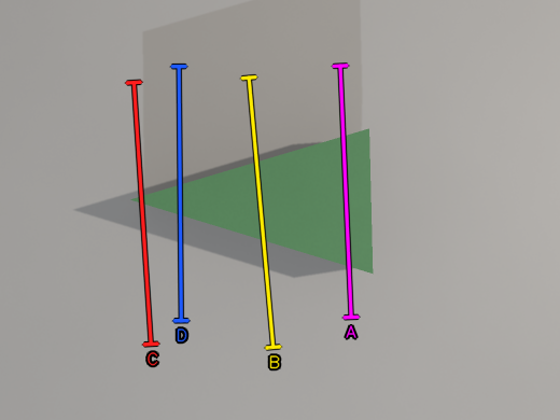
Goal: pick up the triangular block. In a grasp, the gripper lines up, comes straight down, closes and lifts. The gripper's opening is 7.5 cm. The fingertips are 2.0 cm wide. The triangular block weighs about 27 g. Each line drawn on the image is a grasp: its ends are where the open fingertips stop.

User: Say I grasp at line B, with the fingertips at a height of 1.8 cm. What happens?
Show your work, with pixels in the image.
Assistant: Open fingertips: [248, 77] and [273, 347]
Way in: clear.
The fingers overlap it by 0.6 cm from their tips.
Width at the pads: 2.6 cm
Once gripped, the pads press on it about 15° from head-on.
Weight: about 27 g
Center of mass: [288, 201], 0.8 cm horizontally from the middle of where it's gripped
The pads can hold that.
Answer: It's held firmly, and lifts cleanly.
